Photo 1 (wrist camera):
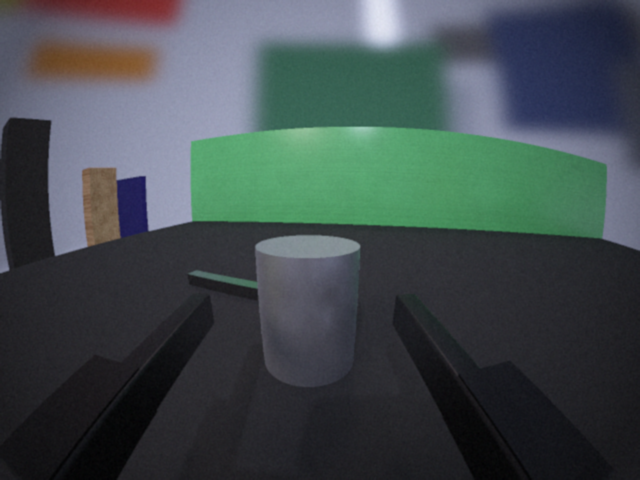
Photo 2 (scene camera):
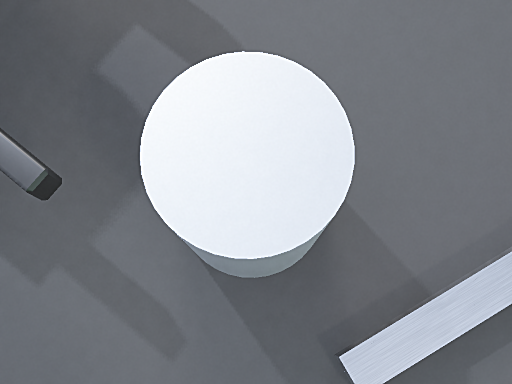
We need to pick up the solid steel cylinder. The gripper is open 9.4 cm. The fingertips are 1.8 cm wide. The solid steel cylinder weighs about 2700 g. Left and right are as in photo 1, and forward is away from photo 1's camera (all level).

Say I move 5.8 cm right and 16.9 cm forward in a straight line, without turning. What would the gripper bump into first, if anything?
The solid steel cylinder
